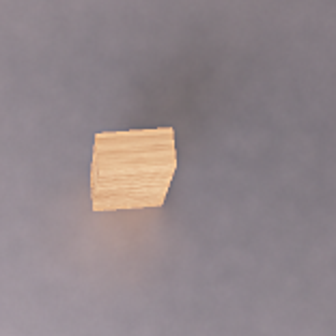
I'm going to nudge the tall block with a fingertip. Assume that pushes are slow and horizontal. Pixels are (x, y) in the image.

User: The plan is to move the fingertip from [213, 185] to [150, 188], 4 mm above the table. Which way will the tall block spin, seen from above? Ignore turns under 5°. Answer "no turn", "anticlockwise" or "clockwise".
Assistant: no turn
